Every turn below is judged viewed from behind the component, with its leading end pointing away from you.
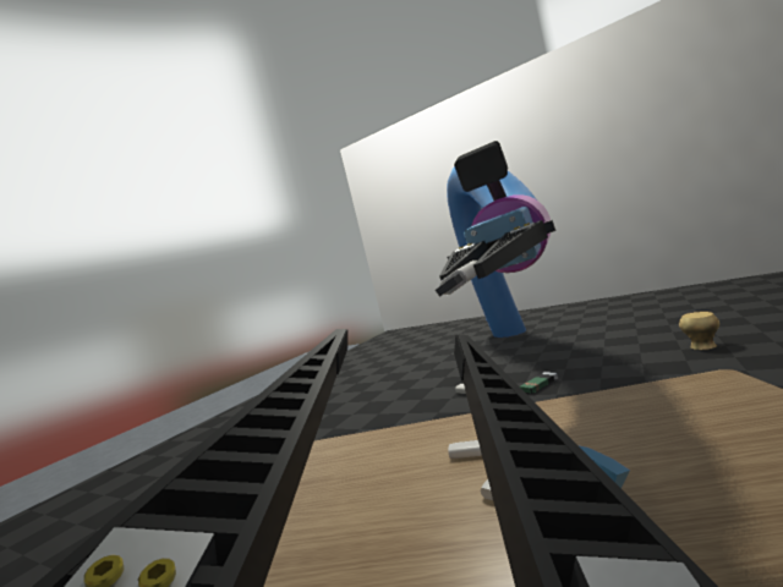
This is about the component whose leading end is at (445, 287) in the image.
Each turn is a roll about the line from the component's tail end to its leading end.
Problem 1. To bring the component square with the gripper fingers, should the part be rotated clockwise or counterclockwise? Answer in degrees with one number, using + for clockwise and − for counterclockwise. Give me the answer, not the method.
-18

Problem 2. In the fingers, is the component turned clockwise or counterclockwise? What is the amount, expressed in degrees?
clockwise, 18°
